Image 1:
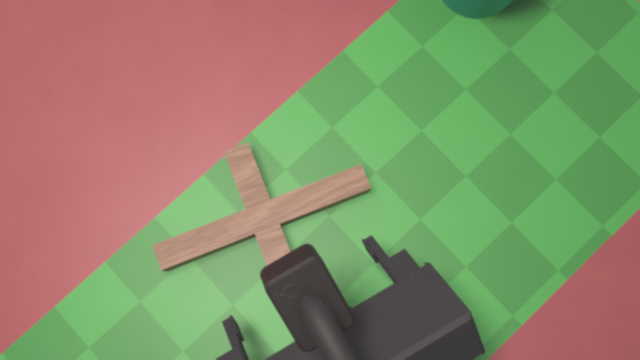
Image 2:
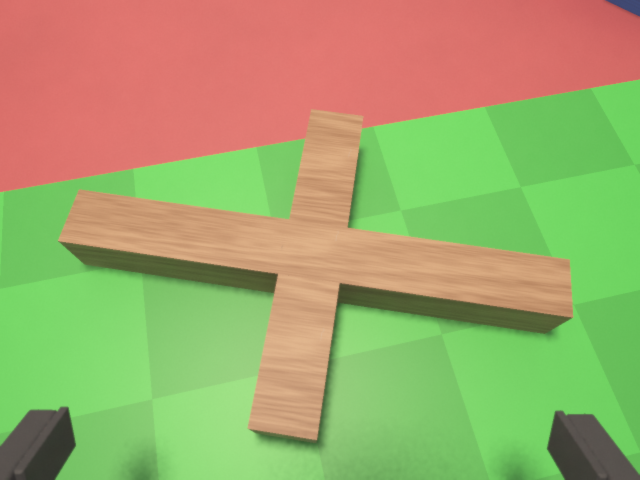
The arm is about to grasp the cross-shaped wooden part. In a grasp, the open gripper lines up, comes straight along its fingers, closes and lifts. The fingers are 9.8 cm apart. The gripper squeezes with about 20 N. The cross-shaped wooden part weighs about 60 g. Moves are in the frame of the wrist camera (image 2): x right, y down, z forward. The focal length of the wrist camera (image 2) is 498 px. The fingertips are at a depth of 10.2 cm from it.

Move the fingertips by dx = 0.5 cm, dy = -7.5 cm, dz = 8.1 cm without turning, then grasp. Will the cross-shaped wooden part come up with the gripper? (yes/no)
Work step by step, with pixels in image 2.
Open fingertips: (196, 138) and (462, 142)
Their height above the table: 1.4 cm
Way in: clear.
The fingers overlap it by 1.3 cm from their tips.
Width at the pads: 2.1 cm
Once gripped, the pads press on it head-on.
Weight: about 60 g
Center of mass: (313, 262)
The pads can hold that.
Answer: yes

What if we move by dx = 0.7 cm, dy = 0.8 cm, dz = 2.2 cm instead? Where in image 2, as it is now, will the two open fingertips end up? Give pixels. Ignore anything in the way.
(146, 426) and (539, 429)
